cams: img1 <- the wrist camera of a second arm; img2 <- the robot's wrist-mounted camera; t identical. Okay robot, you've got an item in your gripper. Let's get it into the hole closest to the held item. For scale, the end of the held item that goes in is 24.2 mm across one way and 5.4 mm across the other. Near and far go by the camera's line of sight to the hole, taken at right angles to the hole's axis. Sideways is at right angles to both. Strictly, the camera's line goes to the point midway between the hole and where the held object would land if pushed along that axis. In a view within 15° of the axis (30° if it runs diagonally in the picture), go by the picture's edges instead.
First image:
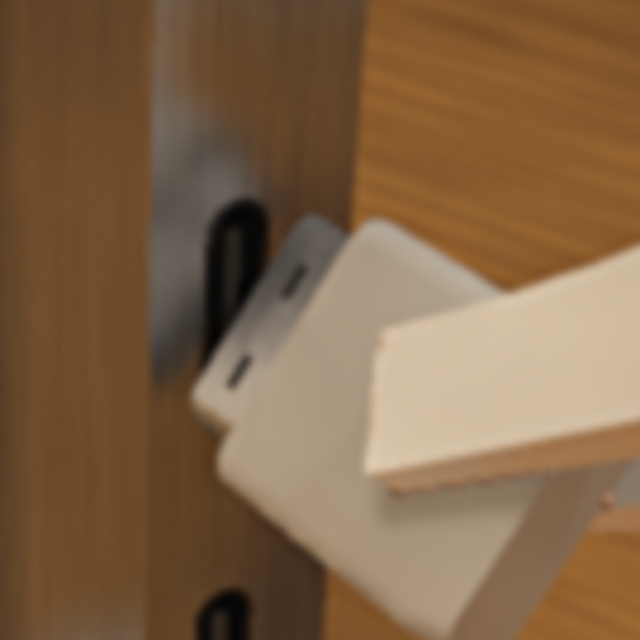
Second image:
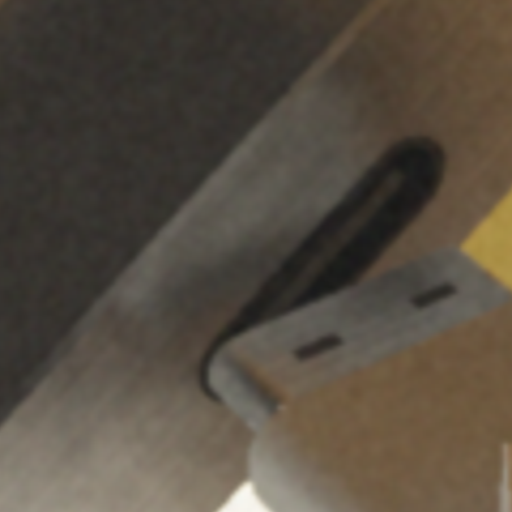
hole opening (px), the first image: (234, 319)
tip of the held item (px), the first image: (259, 319)
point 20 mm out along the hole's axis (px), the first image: (342, 393)
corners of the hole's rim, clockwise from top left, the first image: (213, 213), (263, 203), (253, 418), (207, 430)
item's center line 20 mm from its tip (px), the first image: (368, 397)
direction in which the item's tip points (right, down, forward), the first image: [-0.53, -0.51, 0.67]
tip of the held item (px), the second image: (340, 316)
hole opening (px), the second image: (323, 270)
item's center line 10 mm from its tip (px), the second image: (418, 385)
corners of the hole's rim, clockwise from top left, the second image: (410, 134), (445, 172), (237, 402), (196, 370)
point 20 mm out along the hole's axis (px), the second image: (477, 407)
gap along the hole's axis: 4.6 mm
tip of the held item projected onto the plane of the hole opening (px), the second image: (307, 287)
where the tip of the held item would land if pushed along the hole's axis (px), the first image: (235, 303)
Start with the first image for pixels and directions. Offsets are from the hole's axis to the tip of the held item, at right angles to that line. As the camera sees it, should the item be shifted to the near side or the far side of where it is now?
the far side
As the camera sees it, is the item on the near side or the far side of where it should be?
the near side
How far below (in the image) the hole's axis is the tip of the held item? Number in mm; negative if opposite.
-1.4
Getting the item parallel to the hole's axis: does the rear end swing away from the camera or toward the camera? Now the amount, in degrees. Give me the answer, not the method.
0 degrees
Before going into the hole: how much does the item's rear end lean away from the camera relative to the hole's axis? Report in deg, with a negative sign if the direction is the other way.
0
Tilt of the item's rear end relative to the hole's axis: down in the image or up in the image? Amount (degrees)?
1 degree down
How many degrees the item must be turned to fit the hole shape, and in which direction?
36° counterclockwise
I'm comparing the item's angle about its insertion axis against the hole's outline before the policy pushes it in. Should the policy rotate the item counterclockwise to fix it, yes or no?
Yes.
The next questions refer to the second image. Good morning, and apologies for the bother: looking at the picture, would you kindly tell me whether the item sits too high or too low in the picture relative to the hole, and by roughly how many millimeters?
Too low, by 1.8 mm
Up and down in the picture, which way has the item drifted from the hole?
Down
